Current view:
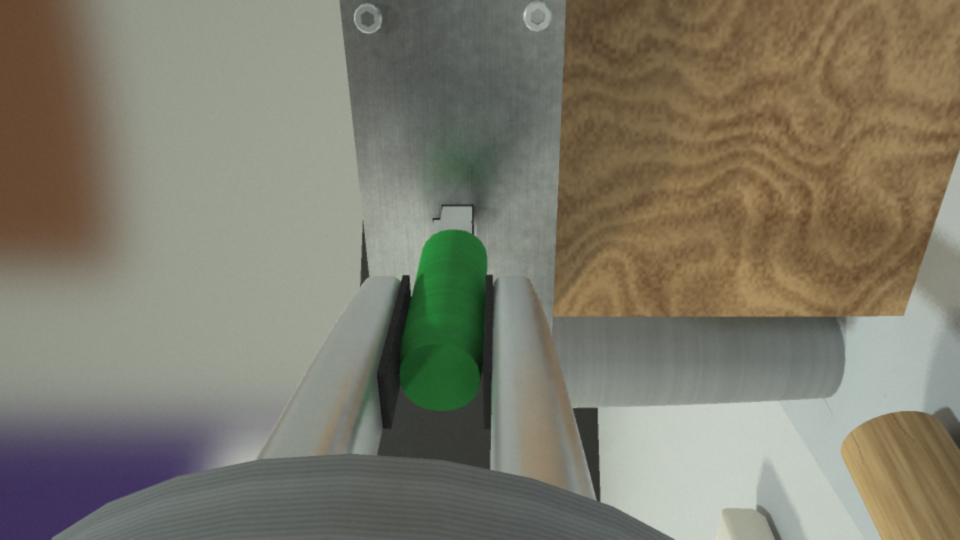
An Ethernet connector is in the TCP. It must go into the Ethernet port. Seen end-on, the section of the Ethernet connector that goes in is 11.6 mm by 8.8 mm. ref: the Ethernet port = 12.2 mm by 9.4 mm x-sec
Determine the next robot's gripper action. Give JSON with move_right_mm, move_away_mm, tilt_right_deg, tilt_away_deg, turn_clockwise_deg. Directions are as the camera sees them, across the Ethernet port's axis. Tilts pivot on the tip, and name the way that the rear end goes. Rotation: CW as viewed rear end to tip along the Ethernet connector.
{"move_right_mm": 0.0, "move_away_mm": 0.0, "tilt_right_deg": 0, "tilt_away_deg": 0, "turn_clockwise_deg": 0}
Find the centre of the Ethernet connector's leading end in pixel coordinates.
(458,229)
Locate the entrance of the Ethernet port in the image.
(458,228)
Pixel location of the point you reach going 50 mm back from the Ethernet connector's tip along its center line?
(442,357)
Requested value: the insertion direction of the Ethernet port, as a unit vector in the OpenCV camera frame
[0.02, -0.47, 0.88]
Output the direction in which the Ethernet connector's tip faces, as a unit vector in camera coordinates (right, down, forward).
[0.02, -0.48, 0.88]
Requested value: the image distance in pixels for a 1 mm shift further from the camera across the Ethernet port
3.9
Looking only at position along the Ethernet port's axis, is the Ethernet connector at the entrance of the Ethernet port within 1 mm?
yes
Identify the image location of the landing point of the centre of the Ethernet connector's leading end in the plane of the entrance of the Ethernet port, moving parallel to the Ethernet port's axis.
(458,228)
